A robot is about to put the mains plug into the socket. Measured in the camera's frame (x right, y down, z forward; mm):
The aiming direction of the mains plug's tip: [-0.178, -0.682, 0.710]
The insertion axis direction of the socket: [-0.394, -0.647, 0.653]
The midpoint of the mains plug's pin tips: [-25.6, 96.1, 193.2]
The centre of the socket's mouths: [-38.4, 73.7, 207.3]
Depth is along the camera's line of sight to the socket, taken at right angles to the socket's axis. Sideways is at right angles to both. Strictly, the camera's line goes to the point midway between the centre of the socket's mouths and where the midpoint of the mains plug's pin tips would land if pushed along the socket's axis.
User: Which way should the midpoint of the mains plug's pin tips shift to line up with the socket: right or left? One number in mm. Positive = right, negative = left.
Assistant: -1.6
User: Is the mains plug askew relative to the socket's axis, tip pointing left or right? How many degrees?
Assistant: Right, 13°
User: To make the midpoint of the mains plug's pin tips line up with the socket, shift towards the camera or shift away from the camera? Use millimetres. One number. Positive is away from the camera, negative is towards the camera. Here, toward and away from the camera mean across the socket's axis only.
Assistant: -6.0
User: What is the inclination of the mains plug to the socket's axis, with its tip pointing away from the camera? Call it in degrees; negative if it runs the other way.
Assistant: 1
